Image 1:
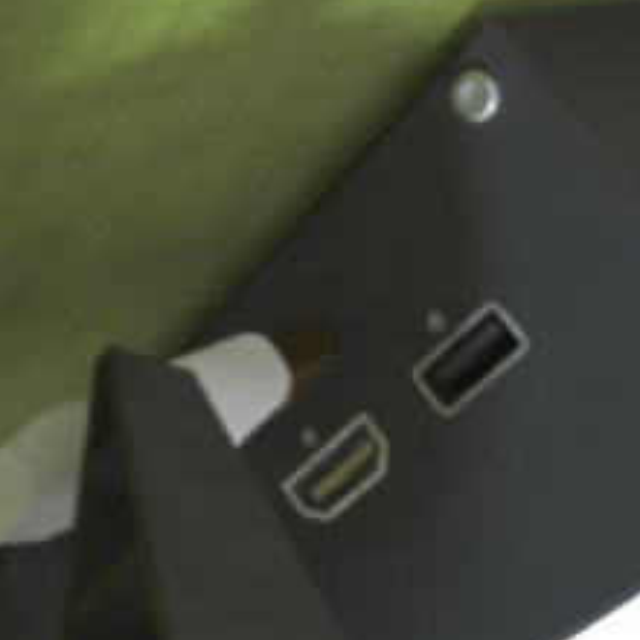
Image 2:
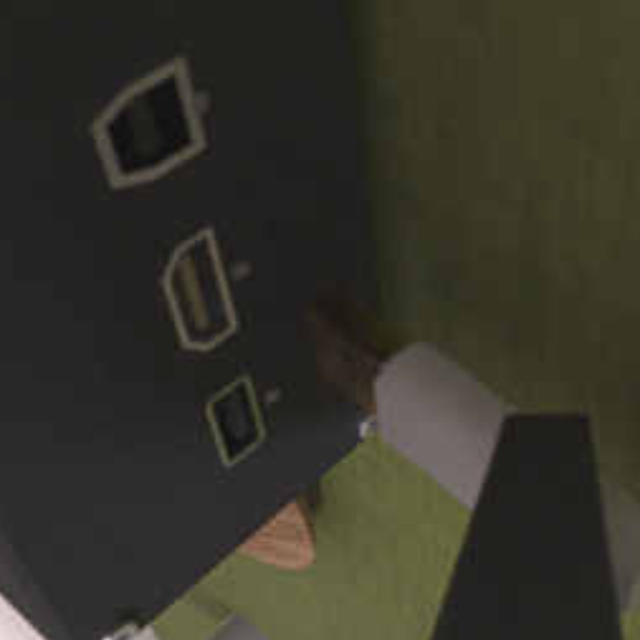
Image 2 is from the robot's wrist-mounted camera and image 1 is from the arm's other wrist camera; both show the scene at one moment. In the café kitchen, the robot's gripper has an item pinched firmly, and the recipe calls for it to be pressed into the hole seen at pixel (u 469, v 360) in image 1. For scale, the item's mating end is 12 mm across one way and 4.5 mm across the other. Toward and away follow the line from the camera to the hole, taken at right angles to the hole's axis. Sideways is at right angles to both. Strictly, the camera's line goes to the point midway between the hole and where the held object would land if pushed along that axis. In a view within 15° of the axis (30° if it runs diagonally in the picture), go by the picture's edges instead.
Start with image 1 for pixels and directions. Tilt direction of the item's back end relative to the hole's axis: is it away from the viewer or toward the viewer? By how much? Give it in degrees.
0.5° toward

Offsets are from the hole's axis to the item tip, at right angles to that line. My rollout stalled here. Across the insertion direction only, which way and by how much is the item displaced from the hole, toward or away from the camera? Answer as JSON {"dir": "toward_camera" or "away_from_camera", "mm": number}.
{"dir": "away_from_camera", "mm": 15.1}

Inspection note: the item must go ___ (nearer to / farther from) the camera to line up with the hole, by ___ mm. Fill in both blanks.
Nearer to, 15.1 mm

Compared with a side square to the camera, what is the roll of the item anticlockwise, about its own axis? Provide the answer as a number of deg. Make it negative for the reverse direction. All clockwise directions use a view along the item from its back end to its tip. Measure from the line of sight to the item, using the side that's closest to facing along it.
16.7

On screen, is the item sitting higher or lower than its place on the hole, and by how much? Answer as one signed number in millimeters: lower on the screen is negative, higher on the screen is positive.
+6.9 mm

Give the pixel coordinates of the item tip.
(305, 362)

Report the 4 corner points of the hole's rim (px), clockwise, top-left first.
(416, 374), (493, 306), (524, 344), (445, 411)

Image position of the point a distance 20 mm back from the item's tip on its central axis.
(192, 411)

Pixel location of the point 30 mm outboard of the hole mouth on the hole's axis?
(306, 439)

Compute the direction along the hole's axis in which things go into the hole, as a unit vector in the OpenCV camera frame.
[0.65, -0.18, 0.74]

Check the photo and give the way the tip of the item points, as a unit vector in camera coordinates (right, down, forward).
[0.64, -0.19, 0.75]

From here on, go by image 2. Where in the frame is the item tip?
(327, 330)

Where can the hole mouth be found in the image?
(236, 421)

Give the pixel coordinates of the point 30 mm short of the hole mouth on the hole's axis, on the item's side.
(418, 572)

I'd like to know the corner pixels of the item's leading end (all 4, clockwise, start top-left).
(305, 307), (336, 284), (346, 350), (317, 373)

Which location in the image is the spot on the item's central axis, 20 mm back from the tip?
(454, 429)

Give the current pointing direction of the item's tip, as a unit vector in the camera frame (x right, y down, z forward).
[-0.77, -0.54, 0.35]

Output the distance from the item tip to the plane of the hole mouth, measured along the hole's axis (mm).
6.1

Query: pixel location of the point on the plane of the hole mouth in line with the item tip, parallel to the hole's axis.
(290, 302)

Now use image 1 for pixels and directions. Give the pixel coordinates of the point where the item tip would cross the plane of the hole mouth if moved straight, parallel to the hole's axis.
(335, 349)

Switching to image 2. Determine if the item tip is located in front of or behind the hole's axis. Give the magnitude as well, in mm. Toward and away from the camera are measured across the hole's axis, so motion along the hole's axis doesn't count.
7.9 mm in front

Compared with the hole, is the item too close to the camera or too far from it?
Too close

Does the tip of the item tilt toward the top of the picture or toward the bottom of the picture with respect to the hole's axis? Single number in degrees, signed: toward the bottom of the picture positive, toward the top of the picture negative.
-0.7
